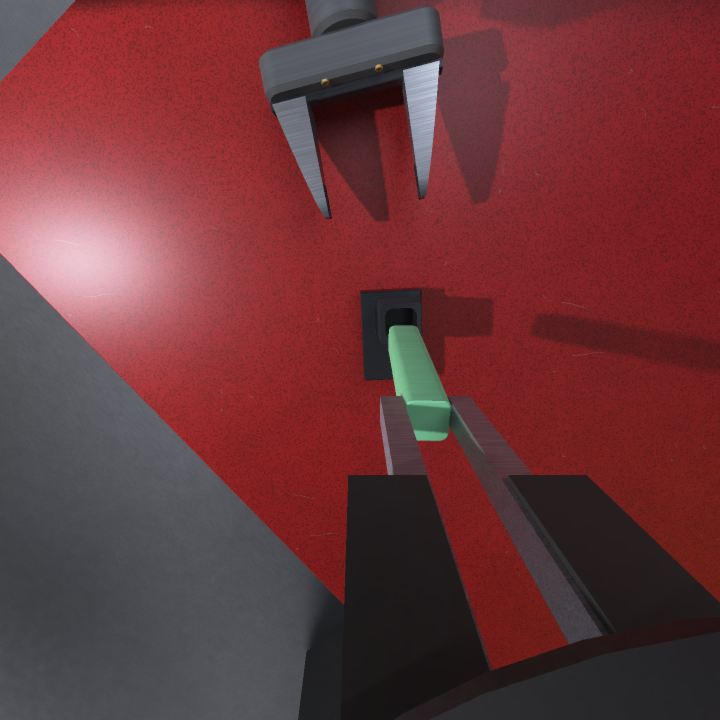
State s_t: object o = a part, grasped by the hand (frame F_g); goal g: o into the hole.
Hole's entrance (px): x=401, y=323
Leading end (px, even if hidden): x=403, y=339
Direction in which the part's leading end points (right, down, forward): [0.02, -0.39, 0.92]
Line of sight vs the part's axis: 21°
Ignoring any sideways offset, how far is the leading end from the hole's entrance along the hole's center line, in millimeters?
Hard to tell from nearly end-on: roughly 22 to 49 mm. A look from the side would settle it.
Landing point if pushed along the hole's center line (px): x=395, y=326
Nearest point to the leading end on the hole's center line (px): x=410, y=336
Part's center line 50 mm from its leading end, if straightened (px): x=416, y=361
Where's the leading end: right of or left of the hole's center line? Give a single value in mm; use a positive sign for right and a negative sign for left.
-4.1
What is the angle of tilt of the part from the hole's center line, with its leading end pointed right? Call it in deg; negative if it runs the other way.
+1
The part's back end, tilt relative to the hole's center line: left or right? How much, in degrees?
Left, 1°
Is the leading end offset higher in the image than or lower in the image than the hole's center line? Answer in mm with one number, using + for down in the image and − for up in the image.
+1.6
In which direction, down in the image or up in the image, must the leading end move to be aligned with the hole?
Up
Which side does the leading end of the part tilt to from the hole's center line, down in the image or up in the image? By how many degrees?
Up, 8°
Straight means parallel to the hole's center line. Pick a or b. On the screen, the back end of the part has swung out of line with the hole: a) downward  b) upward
a
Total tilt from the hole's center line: 8°
